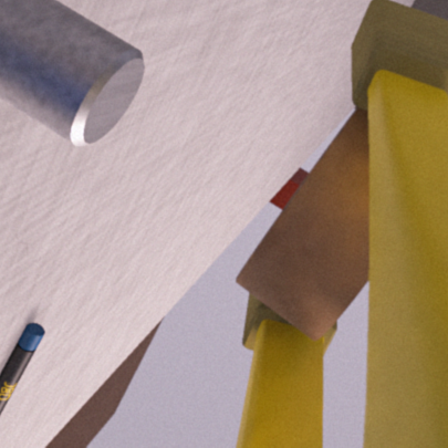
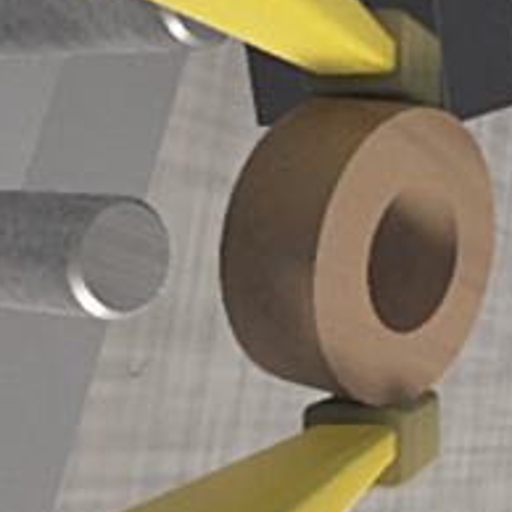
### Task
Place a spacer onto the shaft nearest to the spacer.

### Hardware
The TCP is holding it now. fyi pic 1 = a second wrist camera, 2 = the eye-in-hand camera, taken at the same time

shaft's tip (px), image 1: (114, 101)
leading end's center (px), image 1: (308, 177)
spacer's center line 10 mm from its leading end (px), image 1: (366, 220)
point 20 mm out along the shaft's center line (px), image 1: (232, 173)
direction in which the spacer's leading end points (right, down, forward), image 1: [-0.81, -0.58, 0.08]
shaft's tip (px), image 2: (126, 257)
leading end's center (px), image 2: (324, 240)
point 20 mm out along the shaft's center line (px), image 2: (244, 266)
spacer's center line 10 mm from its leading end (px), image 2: (392, 253)
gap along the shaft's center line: 29.4 mm
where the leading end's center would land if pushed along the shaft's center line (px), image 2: (147, 229)
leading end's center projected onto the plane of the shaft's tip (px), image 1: (134, 72)

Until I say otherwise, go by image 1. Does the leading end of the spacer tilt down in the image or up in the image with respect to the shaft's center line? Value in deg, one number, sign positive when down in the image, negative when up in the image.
-4.9

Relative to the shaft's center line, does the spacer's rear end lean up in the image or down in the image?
down

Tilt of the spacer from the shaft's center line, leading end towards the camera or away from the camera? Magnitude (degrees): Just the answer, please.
towards, 3.7°

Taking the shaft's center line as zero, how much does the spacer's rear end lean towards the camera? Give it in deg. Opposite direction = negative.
-3.7

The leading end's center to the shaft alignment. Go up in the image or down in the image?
down

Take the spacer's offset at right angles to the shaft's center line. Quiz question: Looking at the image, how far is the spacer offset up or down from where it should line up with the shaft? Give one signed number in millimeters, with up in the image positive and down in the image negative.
+4.9 mm

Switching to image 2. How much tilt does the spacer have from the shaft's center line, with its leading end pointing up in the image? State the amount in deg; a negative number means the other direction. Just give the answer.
6.1
